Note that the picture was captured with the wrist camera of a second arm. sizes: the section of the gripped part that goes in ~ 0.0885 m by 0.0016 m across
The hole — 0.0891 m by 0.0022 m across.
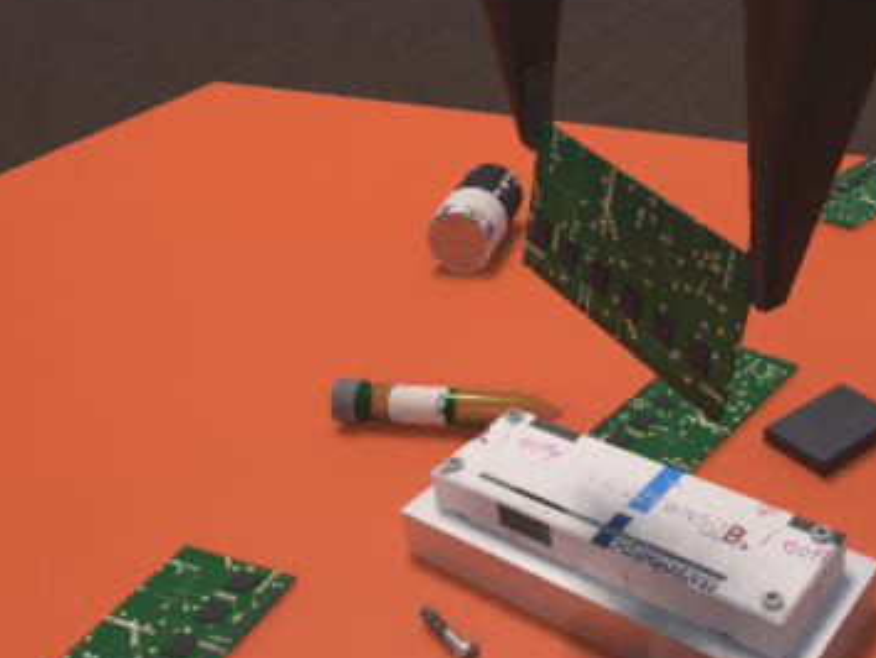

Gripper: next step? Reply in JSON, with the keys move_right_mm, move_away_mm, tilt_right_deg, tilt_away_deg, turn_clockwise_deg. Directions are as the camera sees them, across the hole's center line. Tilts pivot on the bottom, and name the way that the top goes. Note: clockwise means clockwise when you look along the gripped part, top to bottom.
{"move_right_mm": -8.9, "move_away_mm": -5.6, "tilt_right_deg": -12, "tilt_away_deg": 0, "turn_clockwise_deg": -18}

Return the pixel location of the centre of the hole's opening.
(594, 522)

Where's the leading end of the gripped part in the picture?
(612, 336)

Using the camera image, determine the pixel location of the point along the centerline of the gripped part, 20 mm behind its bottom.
(623, 271)

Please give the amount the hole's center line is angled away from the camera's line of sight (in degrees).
48.9

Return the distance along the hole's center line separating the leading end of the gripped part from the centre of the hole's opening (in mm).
60.5

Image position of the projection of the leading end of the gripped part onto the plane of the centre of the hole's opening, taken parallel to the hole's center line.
(623, 507)

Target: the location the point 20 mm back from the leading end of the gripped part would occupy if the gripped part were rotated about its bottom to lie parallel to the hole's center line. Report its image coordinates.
(607, 271)

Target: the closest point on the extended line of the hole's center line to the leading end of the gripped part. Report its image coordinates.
(579, 349)
